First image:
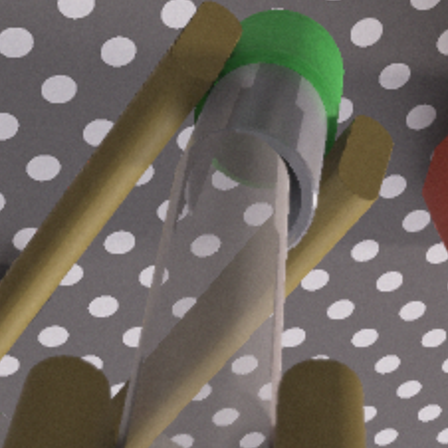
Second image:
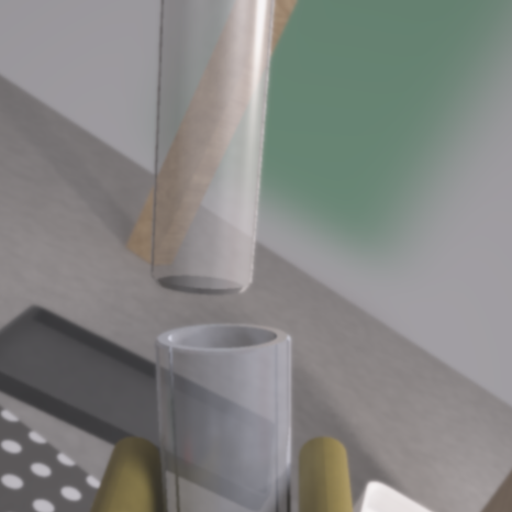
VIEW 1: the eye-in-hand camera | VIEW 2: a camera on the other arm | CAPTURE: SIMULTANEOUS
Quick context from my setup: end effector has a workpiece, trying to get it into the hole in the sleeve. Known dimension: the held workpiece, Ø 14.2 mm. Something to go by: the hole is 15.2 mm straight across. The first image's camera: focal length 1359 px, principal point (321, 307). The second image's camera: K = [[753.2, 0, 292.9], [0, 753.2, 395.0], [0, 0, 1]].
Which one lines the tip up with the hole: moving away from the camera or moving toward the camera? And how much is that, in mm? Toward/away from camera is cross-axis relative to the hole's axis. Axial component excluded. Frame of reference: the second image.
Toward, 3.7 mm
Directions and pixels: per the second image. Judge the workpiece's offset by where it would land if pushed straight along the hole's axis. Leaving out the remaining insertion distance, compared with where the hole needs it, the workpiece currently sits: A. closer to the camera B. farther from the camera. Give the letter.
B
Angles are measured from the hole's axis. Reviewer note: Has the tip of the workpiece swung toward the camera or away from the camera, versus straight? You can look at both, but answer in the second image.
The tip has swung 4° away from the camera.
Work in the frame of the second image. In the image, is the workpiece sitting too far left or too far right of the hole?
Left
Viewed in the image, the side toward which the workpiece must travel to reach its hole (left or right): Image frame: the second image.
Right
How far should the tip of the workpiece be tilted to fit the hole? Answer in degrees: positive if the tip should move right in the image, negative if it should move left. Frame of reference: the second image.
+5°
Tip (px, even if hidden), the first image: (232, 180)
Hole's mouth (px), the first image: (243, 197)
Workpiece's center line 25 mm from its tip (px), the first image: (219, 279)
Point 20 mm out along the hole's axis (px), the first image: (226, 256)
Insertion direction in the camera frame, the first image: [0.05, -0.42, 0.91]
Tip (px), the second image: (200, 284)
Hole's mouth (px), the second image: (223, 336)
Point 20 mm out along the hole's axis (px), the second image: (219, 188)
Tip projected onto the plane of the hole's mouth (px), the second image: (202, 331)
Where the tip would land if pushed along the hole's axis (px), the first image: (237, 163)
